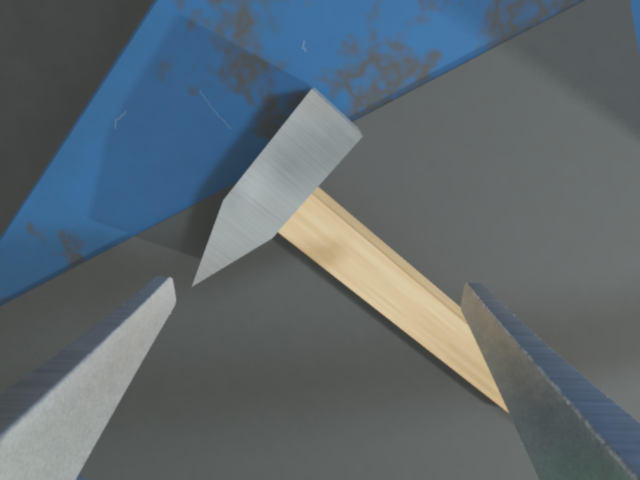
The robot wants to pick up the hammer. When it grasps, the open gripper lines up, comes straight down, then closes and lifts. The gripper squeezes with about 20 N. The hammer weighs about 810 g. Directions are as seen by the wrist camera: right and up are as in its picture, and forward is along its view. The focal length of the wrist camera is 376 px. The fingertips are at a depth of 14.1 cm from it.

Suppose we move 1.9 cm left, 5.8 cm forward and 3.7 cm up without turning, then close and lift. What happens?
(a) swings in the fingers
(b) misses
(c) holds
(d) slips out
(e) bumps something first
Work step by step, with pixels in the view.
Open fingertips: (180, 206) and (383, 209)
Their height above the table: 2.1 cm
Way in: clear.
The fingers overlap it by 1.0 cm from their tips.
They meet a corner or a slope.
That's too steep for friction to hold.
Answer: d
